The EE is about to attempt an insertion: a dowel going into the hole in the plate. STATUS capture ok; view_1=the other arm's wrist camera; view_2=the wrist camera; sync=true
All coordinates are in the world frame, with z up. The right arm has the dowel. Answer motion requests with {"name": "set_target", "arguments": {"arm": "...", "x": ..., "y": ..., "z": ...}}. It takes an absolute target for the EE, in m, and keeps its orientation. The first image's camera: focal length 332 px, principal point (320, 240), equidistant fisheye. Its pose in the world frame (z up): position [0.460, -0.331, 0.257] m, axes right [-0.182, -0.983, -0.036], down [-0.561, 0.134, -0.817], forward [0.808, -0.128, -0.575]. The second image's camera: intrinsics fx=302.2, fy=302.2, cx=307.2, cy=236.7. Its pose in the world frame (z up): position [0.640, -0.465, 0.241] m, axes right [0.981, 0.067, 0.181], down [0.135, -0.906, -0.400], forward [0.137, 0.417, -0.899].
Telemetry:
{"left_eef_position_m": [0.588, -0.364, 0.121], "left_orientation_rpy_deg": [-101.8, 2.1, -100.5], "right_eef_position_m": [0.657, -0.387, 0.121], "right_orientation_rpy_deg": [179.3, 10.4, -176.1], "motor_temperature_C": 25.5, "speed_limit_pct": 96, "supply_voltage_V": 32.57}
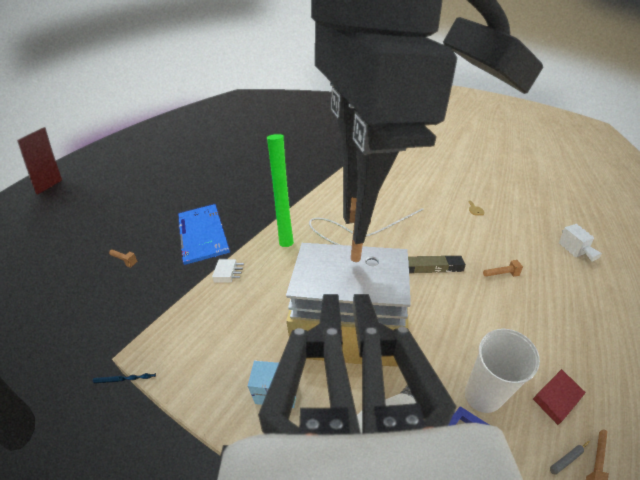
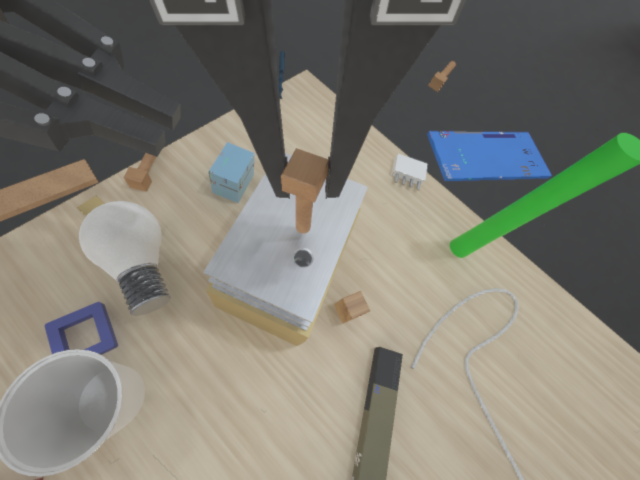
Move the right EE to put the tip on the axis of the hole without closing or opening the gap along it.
{"name": "set_target", "arguments": {"arm": "right", "x": 0.659, "y": -0.402, "z": 0.121}}
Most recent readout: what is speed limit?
96%
